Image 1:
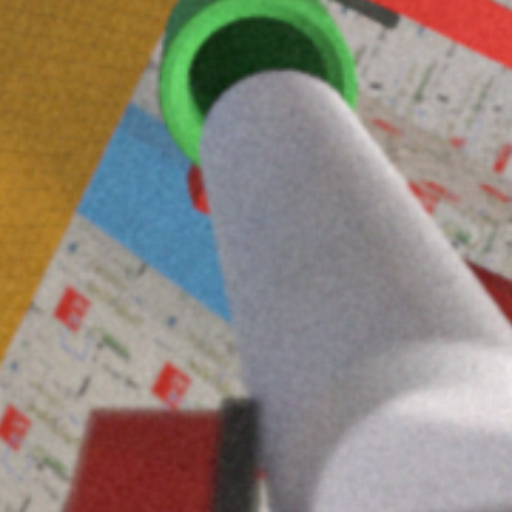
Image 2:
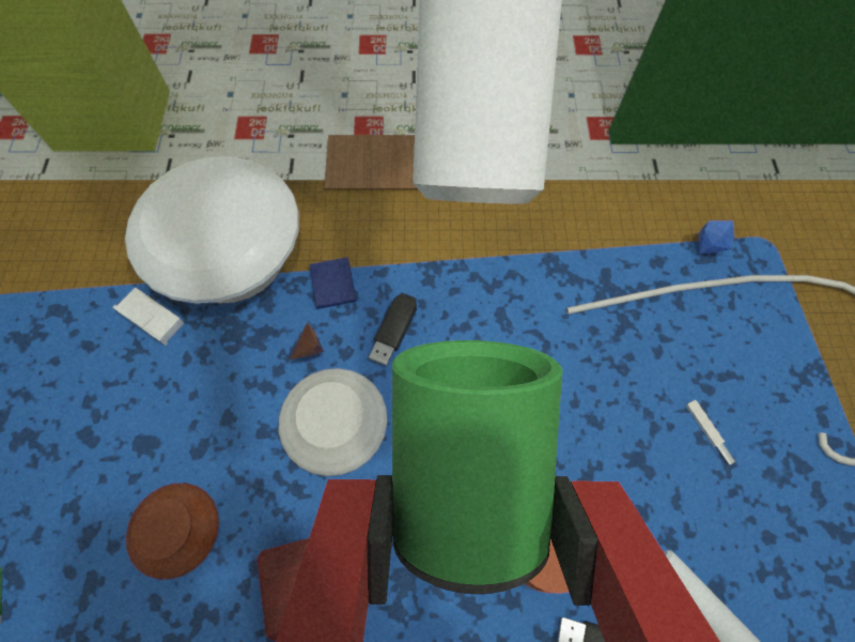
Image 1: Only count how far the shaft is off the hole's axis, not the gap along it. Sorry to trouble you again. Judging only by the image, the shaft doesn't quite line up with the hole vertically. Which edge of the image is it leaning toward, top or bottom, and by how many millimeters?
Bottom, 1.5 mm
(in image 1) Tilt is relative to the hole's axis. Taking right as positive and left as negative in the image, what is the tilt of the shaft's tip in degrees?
-3°
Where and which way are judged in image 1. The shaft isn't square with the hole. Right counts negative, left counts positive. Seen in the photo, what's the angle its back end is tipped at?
-3°
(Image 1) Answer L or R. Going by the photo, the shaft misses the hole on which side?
R
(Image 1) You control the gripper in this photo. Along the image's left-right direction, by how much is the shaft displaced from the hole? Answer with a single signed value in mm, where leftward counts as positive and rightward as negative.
-1.1 mm
